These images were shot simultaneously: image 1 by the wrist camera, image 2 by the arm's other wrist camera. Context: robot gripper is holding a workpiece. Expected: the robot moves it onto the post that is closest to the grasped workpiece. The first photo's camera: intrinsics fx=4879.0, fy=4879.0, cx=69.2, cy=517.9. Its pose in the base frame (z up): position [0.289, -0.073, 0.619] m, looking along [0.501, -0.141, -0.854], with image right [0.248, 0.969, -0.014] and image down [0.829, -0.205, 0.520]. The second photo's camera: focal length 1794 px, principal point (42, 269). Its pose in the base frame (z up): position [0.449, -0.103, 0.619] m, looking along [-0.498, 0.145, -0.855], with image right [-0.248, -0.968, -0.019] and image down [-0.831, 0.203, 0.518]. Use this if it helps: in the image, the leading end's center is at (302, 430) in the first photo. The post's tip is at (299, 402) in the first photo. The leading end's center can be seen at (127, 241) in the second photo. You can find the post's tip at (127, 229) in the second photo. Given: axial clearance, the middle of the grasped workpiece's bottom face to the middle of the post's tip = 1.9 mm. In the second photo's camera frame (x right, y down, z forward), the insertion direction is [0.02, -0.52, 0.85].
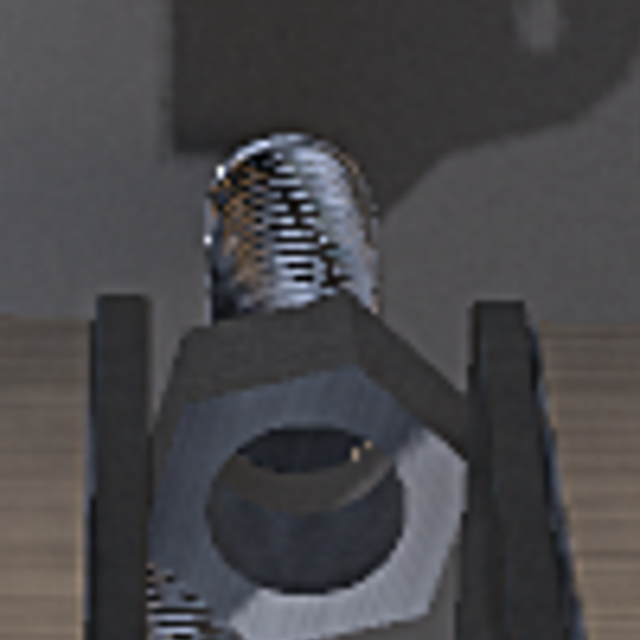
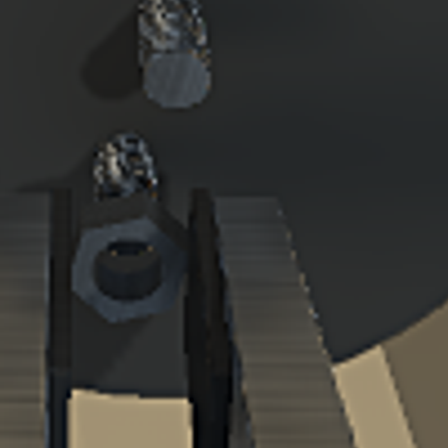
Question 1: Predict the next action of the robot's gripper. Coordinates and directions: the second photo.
It's lined up and straight, so guide it straight on.

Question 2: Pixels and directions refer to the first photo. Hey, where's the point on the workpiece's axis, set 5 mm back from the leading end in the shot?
(306, 509)

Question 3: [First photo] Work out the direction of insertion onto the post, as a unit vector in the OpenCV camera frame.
[0.01, -0.52, 0.85]

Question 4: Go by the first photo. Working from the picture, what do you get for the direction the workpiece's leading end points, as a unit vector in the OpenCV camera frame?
[0.01, -0.52, 0.85]

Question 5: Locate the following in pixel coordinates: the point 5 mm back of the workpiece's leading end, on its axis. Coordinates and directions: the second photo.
(128, 270)

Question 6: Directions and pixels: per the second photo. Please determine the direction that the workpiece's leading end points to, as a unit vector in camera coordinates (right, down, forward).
[0.02, -0.52, 0.86]

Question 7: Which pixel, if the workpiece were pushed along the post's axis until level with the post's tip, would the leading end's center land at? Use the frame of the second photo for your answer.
(126, 230)

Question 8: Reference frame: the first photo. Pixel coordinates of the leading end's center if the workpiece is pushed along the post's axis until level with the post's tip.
(300, 400)
